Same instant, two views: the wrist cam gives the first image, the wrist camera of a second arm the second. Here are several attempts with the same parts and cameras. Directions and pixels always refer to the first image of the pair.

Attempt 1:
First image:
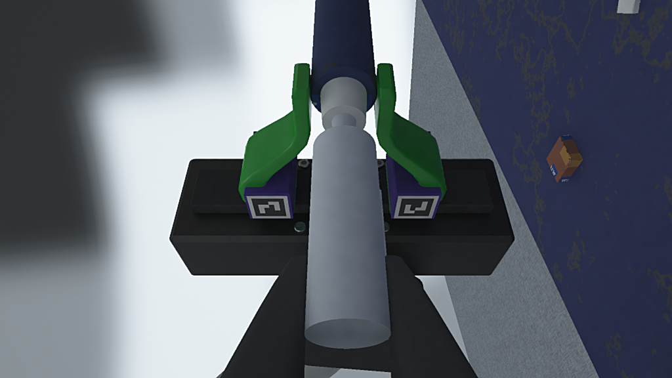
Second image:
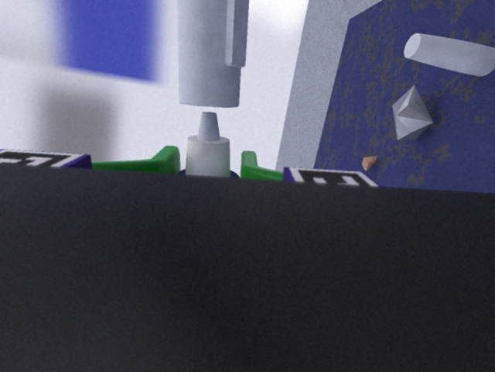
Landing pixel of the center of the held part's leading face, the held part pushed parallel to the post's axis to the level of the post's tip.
[344, 141]

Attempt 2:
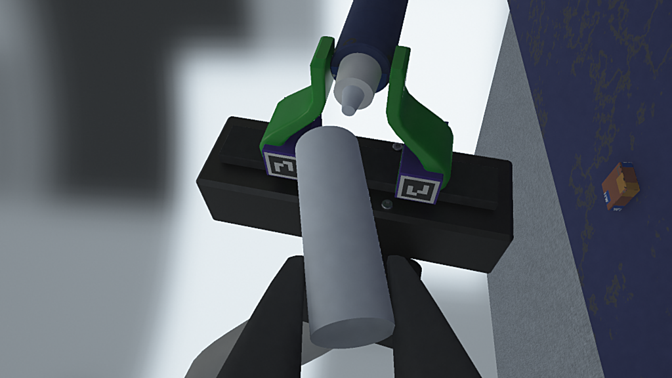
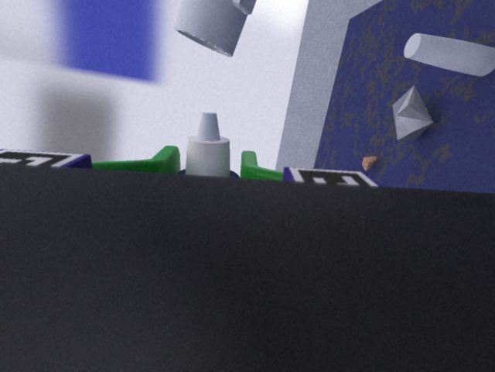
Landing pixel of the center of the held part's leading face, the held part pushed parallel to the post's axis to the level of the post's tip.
[341, 103]

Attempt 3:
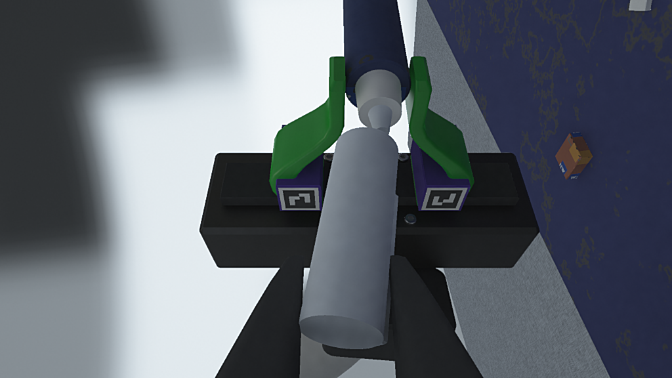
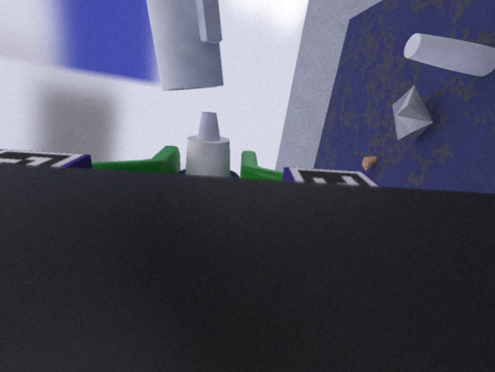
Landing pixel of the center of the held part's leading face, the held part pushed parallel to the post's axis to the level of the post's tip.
[365, 133]

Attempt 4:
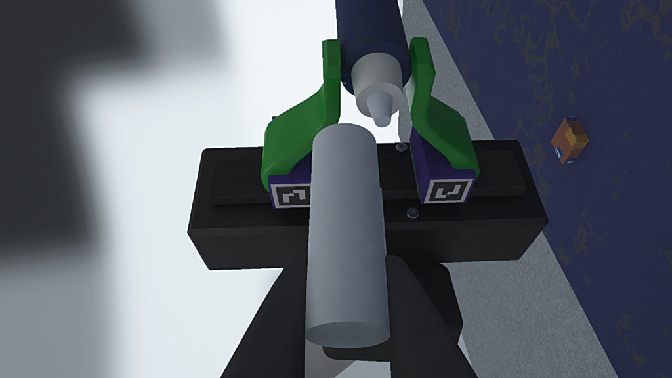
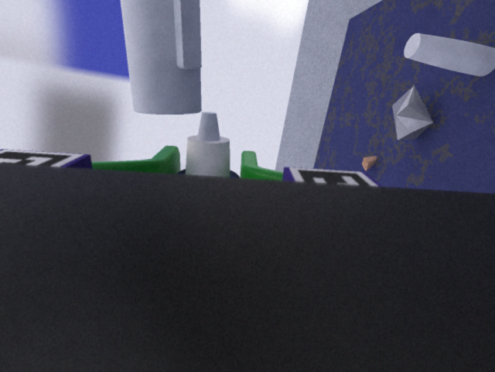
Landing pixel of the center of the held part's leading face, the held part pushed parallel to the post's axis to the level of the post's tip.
[344, 143]

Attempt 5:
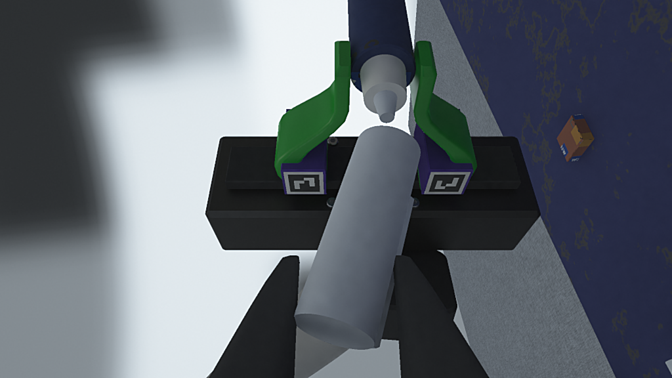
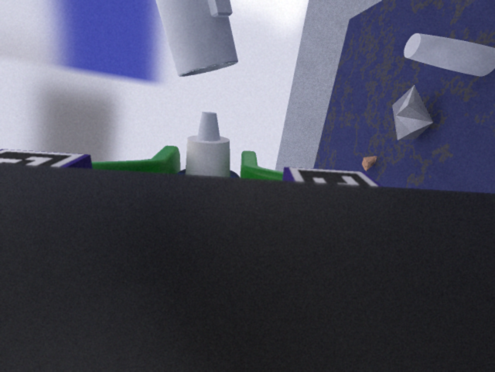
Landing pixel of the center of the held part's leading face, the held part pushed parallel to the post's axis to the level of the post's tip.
[385, 117]
